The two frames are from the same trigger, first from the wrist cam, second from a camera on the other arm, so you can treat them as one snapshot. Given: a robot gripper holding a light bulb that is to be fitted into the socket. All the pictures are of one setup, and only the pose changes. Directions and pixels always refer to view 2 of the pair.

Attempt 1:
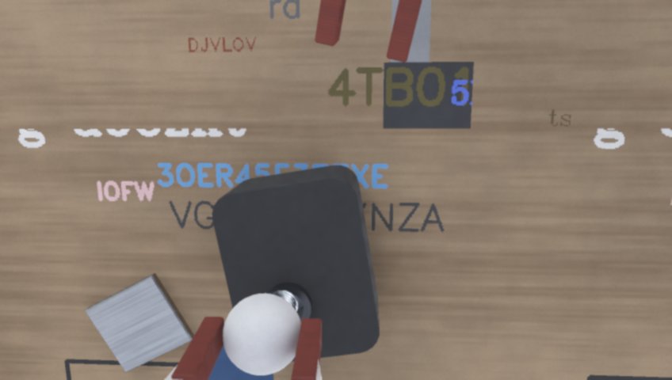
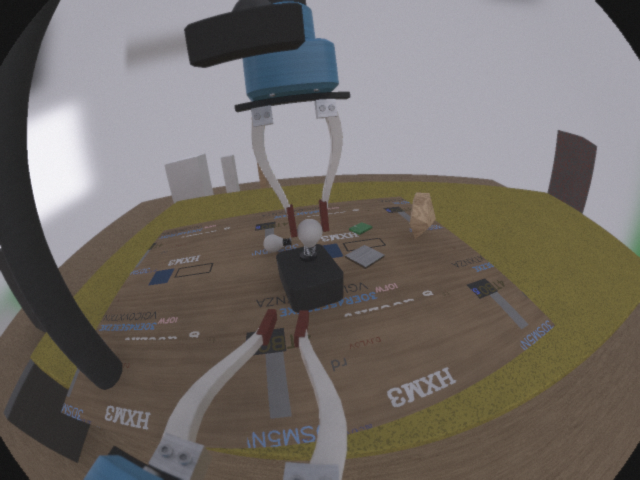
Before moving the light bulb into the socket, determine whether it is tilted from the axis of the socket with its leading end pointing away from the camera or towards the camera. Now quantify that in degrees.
5° away

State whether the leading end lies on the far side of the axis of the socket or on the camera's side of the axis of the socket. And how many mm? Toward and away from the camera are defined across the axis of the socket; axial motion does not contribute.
2.6 mm to the camera's side

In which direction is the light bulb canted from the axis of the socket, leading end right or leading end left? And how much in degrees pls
5° left

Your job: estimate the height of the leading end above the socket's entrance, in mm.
2.4

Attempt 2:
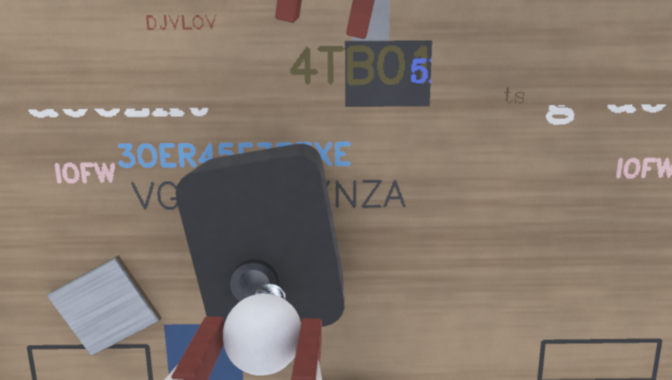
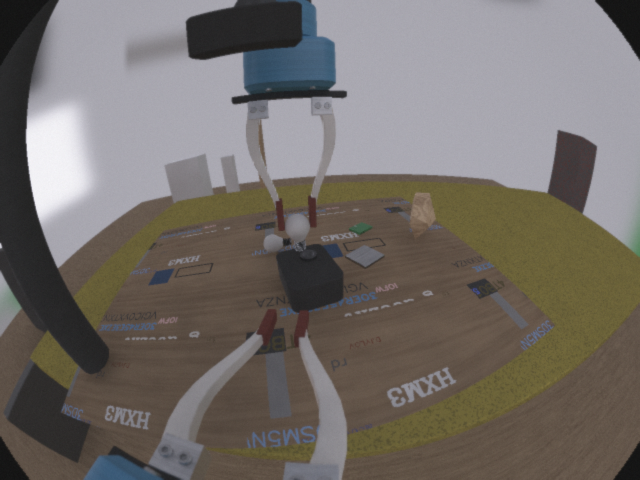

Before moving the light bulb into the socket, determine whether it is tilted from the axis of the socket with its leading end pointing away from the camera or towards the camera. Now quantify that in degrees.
1° away

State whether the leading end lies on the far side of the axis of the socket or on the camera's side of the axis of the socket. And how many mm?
1.7 mm to the far side

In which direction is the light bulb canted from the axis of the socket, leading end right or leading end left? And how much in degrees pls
2° right

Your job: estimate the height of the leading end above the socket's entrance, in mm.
6.6

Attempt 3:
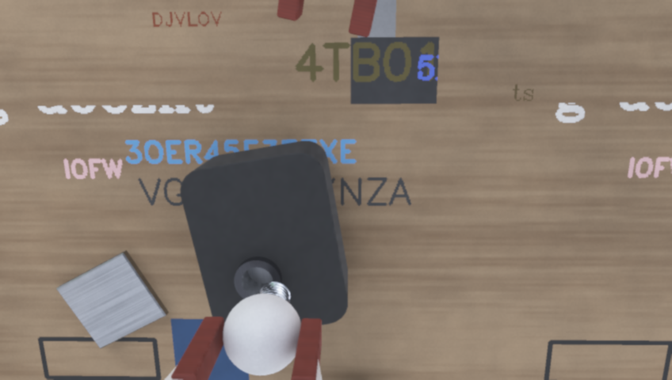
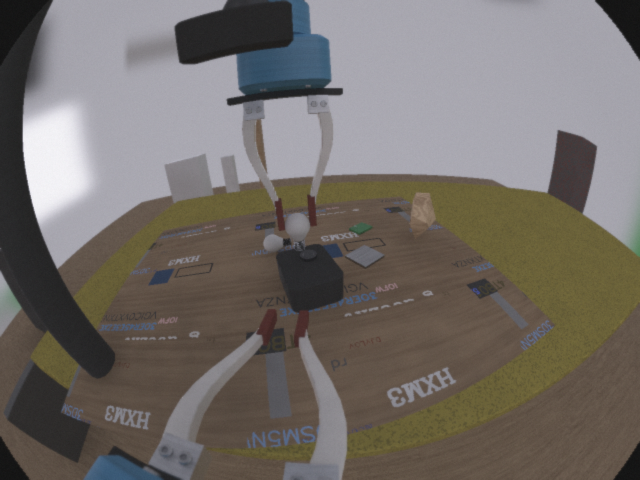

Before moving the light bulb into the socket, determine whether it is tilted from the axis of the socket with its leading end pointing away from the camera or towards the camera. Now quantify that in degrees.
0°

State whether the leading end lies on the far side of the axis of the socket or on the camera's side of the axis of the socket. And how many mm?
1.3 mm to the far side

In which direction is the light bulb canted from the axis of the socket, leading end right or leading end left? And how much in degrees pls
0°

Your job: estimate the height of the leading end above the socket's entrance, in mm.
7.4

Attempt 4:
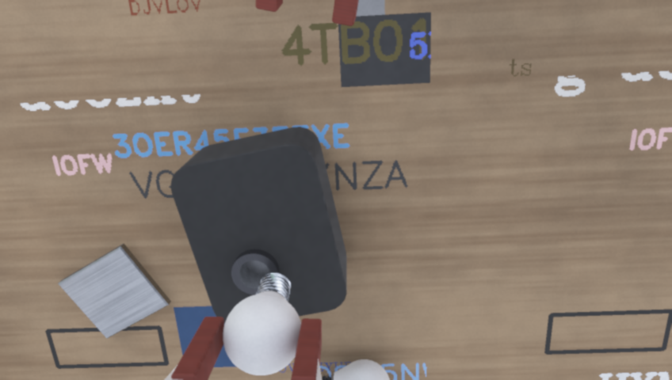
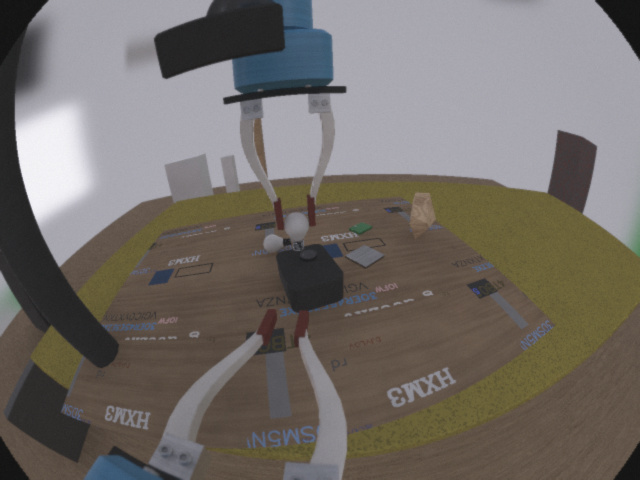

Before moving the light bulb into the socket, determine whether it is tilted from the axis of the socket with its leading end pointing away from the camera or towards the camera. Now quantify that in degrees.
4° towards

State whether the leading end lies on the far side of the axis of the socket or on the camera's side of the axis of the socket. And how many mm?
0.6 mm to the camera's side

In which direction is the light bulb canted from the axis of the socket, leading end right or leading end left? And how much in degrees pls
1° left

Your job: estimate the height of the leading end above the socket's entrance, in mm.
8.1

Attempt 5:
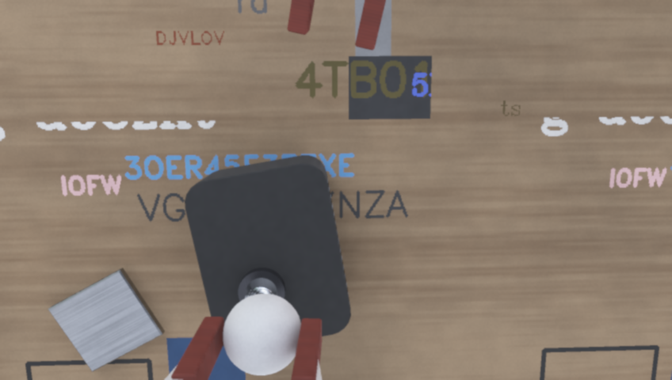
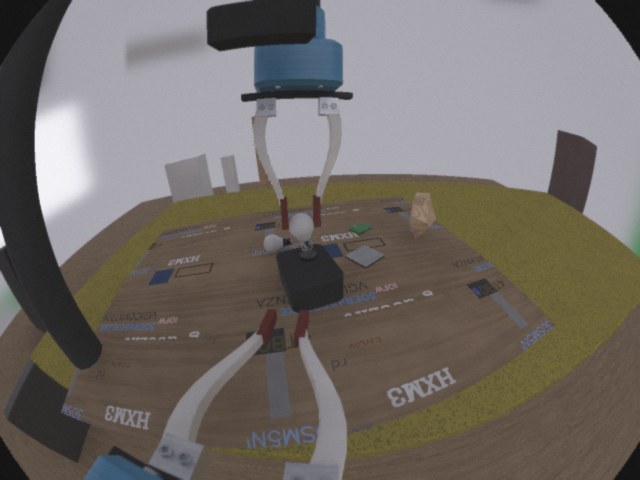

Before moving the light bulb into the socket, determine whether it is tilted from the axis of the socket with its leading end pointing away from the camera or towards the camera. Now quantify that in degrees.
1° away

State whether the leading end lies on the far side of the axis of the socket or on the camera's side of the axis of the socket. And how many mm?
0.0 mm

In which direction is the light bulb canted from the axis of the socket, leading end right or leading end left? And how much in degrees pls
9° right

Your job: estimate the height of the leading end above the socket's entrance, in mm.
7.8

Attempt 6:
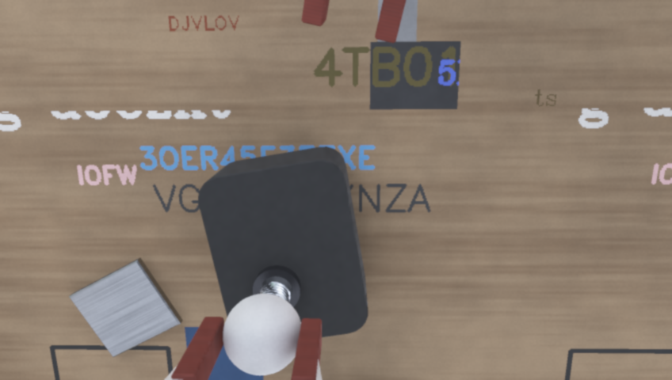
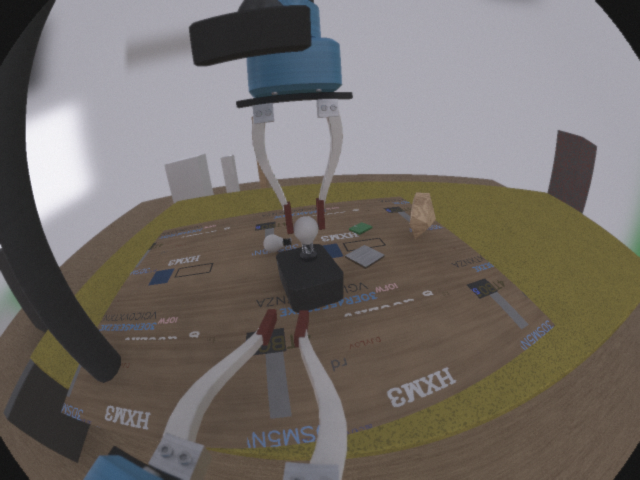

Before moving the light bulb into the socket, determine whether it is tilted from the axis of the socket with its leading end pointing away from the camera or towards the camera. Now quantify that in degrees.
0°

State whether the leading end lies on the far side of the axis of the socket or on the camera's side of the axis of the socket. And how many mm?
0.0 mm

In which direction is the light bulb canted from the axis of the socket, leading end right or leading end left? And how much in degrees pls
0°

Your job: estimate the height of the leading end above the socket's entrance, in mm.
3.3
